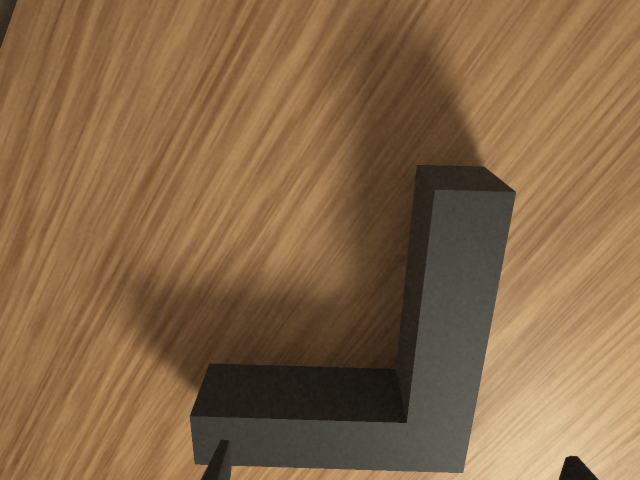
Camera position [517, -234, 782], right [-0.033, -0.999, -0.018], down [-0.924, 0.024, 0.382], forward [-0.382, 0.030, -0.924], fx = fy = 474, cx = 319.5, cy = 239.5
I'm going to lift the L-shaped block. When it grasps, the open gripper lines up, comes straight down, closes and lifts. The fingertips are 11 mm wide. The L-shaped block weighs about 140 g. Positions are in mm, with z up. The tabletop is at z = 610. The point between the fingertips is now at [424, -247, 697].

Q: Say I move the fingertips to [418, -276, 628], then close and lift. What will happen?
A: It's held firmly, and lifts cleanly.

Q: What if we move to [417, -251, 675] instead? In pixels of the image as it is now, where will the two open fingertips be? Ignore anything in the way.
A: [261, 410] and [535, 423]

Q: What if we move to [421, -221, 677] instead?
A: [154, 406] and [433, 419]

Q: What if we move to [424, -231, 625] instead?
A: [225, 303] and [432, 313]
